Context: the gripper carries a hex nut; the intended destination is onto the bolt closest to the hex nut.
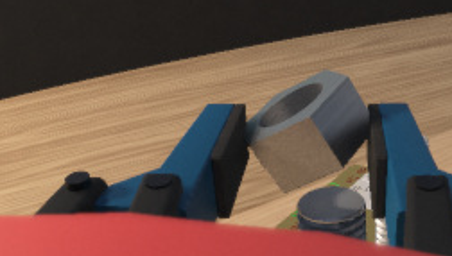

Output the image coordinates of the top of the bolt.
(330, 201)
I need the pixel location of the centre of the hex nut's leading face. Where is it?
(321, 151)
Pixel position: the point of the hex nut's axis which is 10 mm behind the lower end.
(298, 117)
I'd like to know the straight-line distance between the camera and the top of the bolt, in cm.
12.3 cm
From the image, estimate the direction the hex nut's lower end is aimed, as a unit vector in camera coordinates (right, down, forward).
[0.49, 0.80, 0.35]
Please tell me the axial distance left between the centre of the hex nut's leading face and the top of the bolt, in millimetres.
8.6
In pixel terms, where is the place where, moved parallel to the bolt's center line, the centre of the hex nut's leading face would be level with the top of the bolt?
(323, 184)
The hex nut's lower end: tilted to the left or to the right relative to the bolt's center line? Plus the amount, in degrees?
27° right
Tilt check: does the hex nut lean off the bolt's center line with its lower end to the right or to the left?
right
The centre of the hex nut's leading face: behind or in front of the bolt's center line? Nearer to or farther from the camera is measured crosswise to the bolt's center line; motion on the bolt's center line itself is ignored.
behind
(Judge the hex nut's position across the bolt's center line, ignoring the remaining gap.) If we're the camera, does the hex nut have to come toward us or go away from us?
toward us
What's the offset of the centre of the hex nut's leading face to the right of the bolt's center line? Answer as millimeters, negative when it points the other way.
-1.4
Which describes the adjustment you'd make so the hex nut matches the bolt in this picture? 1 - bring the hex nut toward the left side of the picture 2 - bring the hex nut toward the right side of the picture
2
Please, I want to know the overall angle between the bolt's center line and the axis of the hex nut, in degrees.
27
